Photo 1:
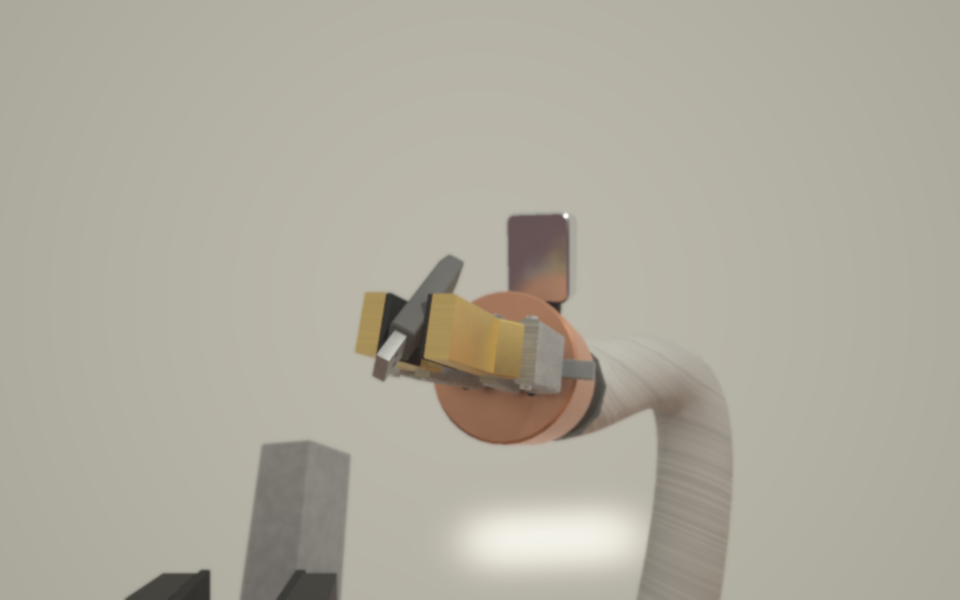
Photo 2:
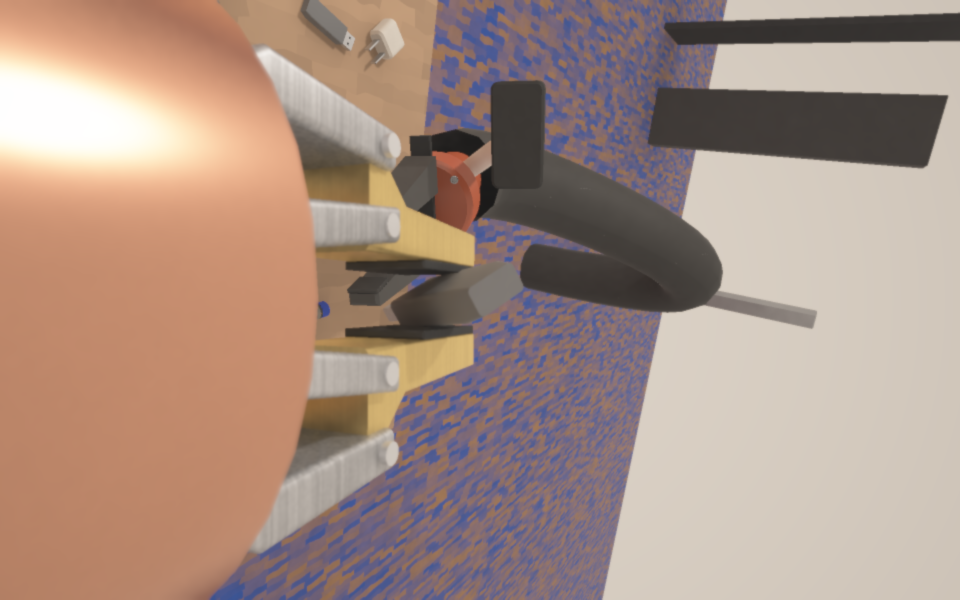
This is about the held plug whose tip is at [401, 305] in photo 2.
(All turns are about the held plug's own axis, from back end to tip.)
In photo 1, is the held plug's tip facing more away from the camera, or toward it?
toward
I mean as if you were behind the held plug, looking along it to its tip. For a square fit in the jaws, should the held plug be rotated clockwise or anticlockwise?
clockwise
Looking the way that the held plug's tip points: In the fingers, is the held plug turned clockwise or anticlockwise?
anticlockwise
